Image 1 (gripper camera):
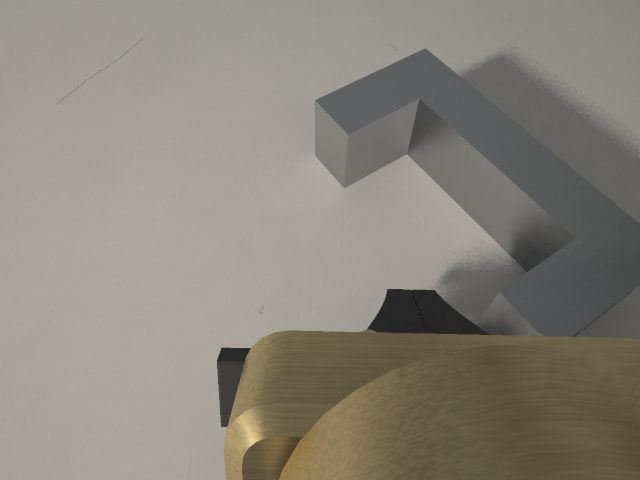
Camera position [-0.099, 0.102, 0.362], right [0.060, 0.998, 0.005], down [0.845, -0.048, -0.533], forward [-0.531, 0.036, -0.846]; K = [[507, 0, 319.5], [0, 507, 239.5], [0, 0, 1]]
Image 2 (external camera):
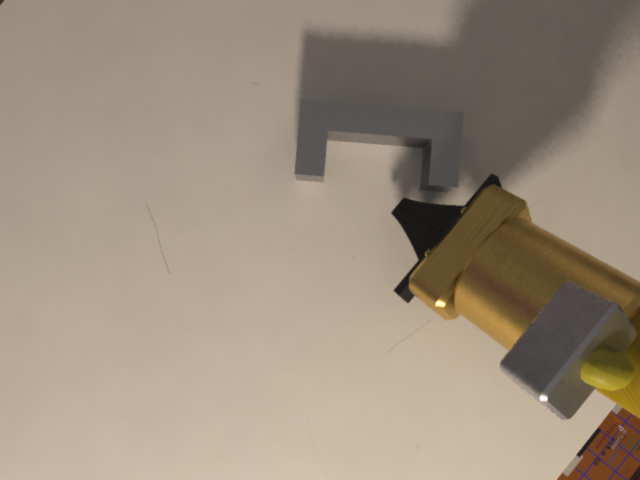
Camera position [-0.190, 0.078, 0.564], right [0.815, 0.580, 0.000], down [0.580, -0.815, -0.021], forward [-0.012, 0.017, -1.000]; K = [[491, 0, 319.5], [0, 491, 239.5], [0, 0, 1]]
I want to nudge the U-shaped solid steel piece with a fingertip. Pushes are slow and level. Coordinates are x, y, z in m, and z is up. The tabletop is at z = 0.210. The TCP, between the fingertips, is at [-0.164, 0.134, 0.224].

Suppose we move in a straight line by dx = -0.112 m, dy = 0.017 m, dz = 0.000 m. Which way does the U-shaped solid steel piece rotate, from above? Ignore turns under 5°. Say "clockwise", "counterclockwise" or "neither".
clockwise

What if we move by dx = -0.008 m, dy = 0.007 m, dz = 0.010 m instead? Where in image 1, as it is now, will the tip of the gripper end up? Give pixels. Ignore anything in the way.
[436, 255]

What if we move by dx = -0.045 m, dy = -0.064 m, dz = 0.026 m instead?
[190, 132]

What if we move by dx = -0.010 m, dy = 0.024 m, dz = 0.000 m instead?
[481, 263]
